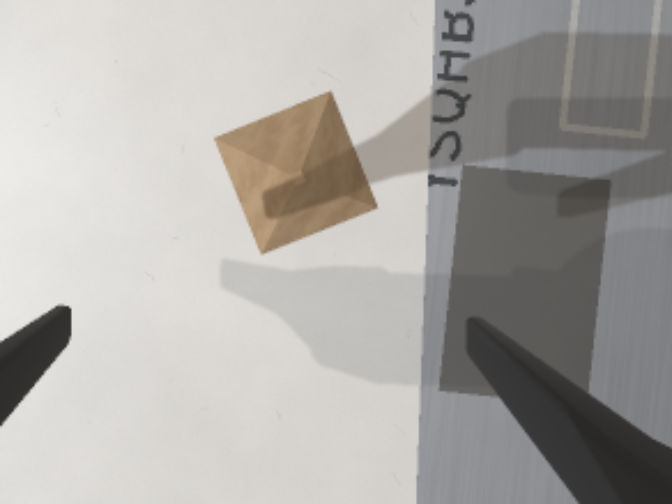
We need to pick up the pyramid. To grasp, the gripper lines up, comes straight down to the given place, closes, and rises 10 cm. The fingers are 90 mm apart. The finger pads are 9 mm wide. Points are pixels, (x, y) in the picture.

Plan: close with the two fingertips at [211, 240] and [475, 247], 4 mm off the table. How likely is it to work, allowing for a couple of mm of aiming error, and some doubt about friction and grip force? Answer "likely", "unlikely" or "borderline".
unlikely
